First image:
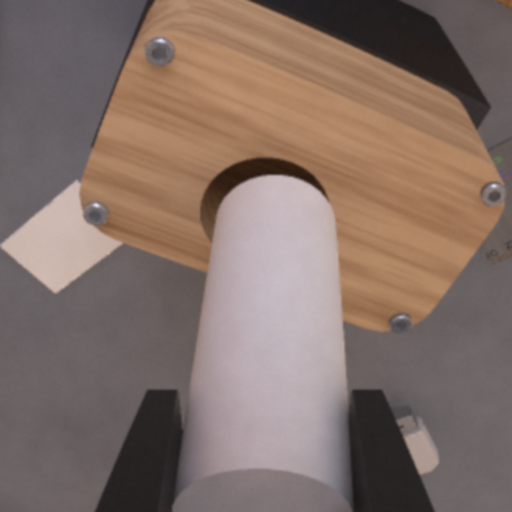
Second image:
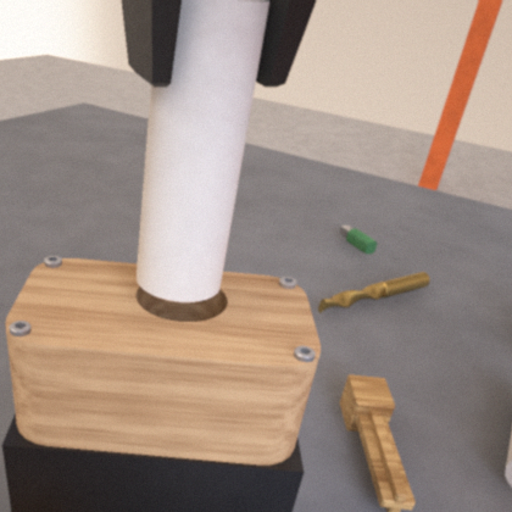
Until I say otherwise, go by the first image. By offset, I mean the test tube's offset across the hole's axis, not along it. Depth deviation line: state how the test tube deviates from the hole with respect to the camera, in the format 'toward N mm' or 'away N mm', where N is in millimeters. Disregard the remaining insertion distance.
toward 1.1 mm
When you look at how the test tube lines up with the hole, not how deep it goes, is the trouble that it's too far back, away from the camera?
No
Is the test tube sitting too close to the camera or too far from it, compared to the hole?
Too close
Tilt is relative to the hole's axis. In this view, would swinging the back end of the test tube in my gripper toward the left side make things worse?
Yes
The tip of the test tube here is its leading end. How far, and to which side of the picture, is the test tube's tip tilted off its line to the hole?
2° to the right
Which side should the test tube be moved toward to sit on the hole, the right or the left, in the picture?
left
